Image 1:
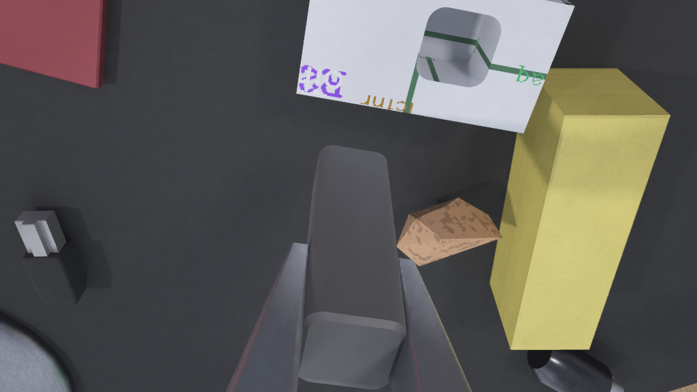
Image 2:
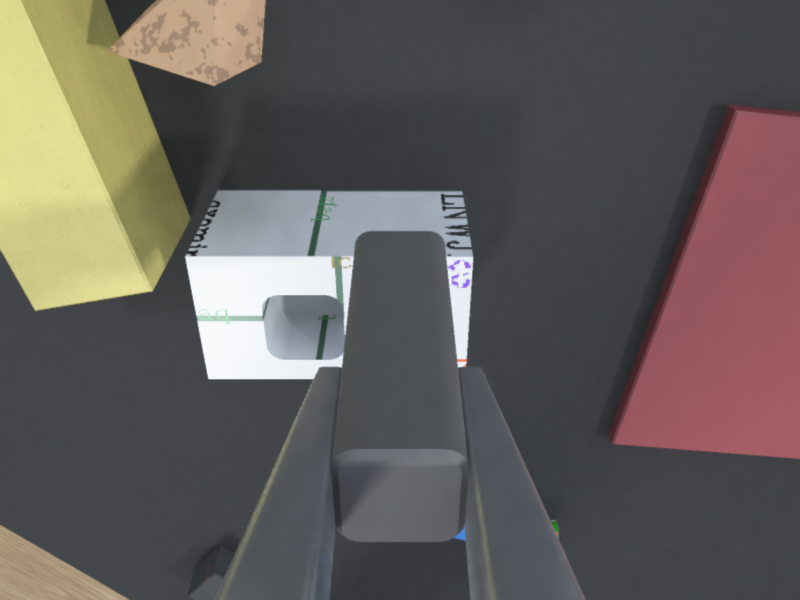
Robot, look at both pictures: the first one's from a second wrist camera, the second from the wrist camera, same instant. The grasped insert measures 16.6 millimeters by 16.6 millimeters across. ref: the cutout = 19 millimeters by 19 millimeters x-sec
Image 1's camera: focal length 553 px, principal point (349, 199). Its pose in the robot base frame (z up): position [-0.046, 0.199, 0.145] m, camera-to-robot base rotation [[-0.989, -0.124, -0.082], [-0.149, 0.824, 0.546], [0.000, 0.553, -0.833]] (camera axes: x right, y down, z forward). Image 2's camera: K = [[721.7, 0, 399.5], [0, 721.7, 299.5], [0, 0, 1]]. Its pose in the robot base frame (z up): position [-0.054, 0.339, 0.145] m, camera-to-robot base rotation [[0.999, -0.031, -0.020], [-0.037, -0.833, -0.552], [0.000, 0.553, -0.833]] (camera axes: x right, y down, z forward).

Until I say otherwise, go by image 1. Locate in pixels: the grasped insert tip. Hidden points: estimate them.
(349, 176)
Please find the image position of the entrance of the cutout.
(458, 48)
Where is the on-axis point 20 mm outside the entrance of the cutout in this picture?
(472, 77)
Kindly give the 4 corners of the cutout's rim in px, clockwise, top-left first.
(431, 4), (506, 18), (481, 89), (412, 77)
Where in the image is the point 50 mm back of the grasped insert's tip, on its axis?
(349, 326)
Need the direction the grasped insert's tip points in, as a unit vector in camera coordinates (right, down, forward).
[0.00, -0.55, 0.83]
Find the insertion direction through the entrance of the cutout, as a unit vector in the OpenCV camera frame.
[0.00, -0.55, 0.83]
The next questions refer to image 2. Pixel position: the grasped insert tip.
(400, 267)
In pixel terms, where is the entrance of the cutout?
(304, 328)
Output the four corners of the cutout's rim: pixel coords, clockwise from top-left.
(259, 294), (342, 294), (346, 360), (268, 360)
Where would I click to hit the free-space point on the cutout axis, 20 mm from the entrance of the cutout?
(293, 383)
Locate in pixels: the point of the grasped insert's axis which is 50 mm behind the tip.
(400, 464)
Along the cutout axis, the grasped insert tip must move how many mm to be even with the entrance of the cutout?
21.4 mm
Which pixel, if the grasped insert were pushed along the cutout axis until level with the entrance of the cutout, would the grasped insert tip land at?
(400, 216)
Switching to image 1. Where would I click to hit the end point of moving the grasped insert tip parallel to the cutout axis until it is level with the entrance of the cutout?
(349, 136)
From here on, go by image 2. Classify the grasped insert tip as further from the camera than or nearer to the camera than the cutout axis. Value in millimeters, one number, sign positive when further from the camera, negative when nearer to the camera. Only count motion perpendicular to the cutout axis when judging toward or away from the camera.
-32.3
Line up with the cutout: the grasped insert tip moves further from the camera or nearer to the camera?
further
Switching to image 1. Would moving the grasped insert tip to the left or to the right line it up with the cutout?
right
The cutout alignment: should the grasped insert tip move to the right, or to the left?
right
